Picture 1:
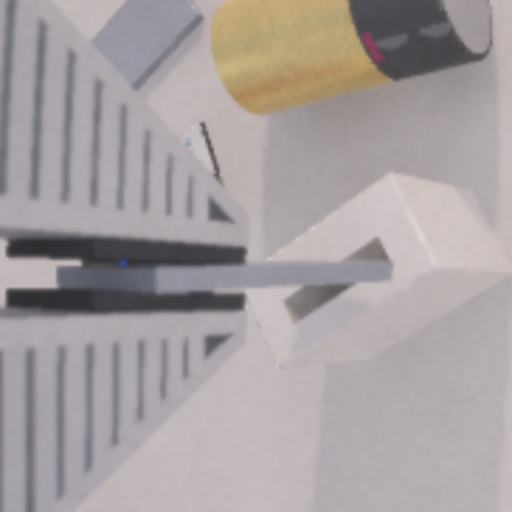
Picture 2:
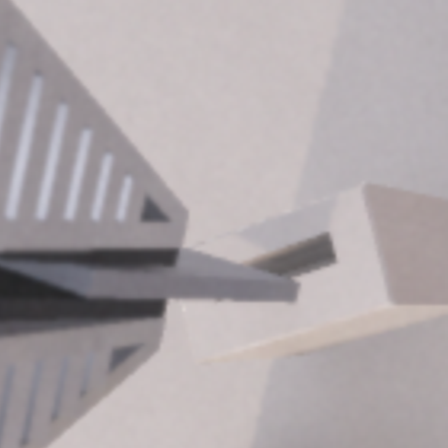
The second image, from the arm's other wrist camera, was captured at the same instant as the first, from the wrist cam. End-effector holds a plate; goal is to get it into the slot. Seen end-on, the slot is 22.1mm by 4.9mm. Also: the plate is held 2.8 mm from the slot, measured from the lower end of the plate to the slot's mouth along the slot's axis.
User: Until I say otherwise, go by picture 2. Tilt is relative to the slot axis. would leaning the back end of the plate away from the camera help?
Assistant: yes
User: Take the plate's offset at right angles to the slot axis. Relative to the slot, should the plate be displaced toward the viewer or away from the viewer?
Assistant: Toward the viewer
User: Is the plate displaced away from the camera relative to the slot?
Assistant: Yes
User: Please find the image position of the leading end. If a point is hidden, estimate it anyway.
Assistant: [240, 274]
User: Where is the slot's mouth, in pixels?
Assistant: [271, 268]
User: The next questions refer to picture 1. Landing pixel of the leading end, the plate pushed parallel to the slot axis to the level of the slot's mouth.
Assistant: [351, 270]
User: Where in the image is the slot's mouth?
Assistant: [334, 281]
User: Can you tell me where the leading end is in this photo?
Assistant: [342, 270]
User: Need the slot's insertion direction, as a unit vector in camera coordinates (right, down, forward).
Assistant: [0.61, -0.03, 0.79]
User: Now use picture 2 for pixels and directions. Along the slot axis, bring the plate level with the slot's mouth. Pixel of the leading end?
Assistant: [250, 274]
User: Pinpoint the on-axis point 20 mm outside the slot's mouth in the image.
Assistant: [191, 264]
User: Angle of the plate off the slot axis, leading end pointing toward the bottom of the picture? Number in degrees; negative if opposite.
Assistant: 1
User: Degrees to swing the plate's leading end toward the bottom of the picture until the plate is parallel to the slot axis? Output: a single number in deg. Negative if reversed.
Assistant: -1
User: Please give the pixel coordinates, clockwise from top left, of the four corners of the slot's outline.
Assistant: [210, 272], [329, 231], [337, 263], [216, 303]
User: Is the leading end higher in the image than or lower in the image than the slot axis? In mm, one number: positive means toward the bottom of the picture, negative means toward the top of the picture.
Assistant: 1.1
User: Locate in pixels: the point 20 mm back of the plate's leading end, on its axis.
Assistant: [168, 269]
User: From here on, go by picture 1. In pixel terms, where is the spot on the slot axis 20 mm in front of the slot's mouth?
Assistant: [264, 280]
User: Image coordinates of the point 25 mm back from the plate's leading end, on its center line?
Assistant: [239, 273]
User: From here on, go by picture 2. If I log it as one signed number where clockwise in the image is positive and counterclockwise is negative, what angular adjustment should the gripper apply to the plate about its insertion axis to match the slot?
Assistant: -31°
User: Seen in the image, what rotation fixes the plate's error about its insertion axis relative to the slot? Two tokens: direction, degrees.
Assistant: anticlockwise 31
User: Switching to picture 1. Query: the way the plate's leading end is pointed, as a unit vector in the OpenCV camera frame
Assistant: [0.68, -0.07, 0.73]
